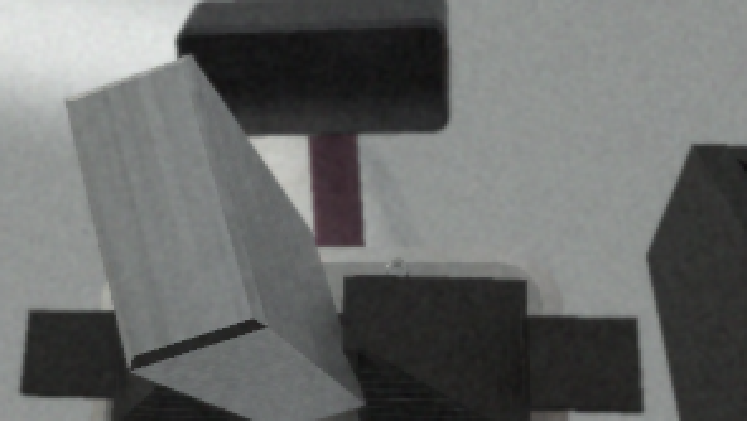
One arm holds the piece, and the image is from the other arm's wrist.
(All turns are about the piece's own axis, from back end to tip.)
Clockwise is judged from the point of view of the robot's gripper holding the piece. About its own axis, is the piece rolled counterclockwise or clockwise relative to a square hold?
clockwise

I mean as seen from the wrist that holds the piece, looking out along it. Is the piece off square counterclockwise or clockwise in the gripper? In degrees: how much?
18° clockwise

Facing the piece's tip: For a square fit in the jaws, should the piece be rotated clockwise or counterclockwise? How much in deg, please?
18° clockwise

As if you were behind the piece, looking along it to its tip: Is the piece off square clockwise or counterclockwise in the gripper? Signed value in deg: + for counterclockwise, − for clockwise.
-18
